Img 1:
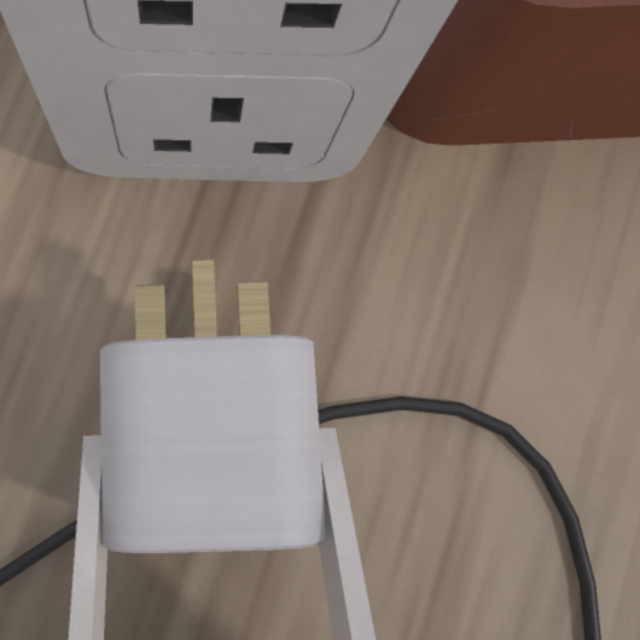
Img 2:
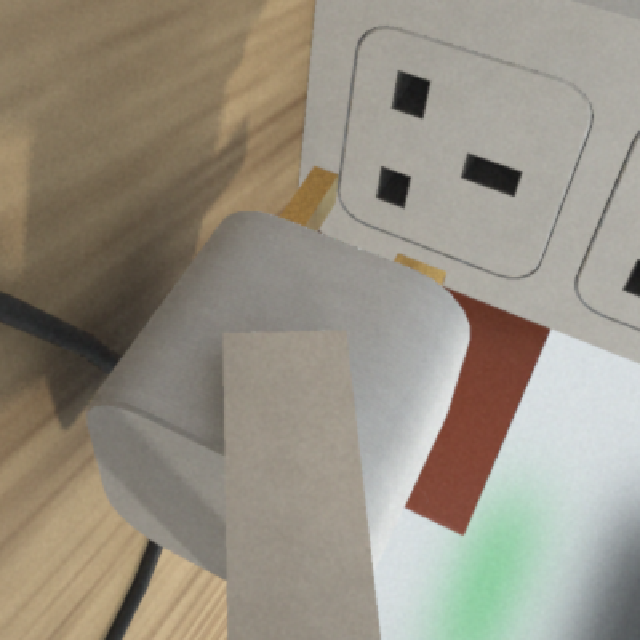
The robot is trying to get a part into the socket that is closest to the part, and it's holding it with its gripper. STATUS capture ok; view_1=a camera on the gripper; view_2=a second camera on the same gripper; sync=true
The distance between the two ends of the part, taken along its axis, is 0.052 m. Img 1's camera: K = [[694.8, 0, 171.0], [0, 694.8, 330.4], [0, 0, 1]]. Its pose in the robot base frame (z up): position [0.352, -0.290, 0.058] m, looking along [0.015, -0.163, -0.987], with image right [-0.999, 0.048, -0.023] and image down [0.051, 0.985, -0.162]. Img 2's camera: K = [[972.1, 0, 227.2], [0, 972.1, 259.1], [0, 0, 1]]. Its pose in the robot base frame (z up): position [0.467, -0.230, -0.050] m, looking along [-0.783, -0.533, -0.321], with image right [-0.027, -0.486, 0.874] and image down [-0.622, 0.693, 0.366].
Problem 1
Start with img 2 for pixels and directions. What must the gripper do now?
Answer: Swing the part's back end 3.7 deg nearer to the camera, pivoting on its tip. Move the part 2.6 mm to the right and 3.2 mm further from the camera. Then push it straight in.
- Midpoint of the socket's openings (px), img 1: (224, 127)
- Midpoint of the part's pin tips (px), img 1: (201, 273)
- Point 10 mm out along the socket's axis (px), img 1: (223, 173)
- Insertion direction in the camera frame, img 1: [0.04, -0.99, 0.16]
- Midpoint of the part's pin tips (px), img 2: (377, 251)
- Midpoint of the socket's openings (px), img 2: (450, 160)
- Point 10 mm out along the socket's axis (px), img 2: (430, 194)
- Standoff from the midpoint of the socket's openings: 30.7 mm
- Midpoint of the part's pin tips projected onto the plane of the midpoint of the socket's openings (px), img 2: (445, 141)
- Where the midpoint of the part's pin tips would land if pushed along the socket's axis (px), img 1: (206, 130)
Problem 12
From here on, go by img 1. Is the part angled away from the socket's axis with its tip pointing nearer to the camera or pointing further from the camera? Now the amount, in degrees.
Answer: 0.3 deg further
